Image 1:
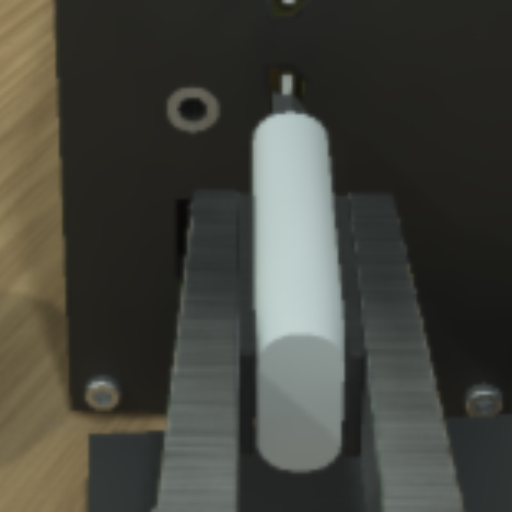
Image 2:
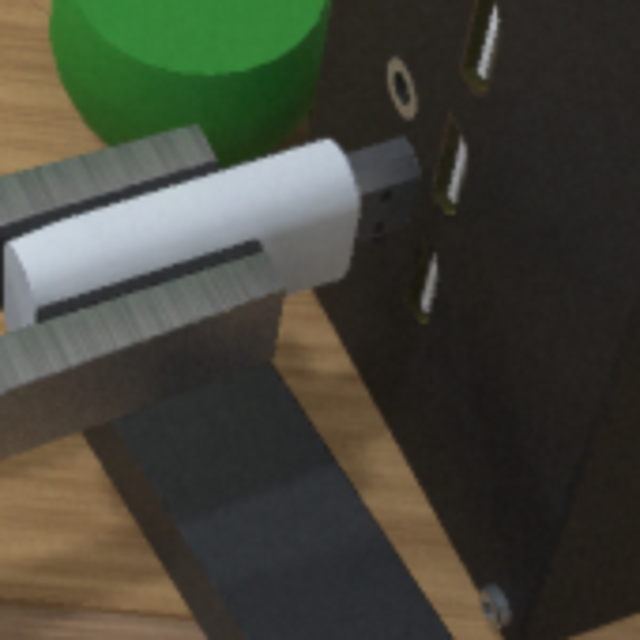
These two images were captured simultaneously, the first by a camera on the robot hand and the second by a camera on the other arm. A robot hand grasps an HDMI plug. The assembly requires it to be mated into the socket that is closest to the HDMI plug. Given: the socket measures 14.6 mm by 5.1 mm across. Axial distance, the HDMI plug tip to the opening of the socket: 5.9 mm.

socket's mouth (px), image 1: (286, 111)
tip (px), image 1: (287, 135)
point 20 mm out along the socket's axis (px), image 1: (290, 199)
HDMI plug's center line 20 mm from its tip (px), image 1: (291, 228)
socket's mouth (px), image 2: (451, 172)
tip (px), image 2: (407, 186)
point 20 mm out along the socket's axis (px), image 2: (298, 221)
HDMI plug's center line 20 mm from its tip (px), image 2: (252, 235)
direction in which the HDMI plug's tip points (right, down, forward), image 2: [0.92, -0.31, 0.25]
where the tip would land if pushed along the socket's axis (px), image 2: (451, 172)
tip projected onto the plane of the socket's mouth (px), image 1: (286, 111)
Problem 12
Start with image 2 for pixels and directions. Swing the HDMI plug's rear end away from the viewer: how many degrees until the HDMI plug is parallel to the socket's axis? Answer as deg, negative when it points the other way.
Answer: 0
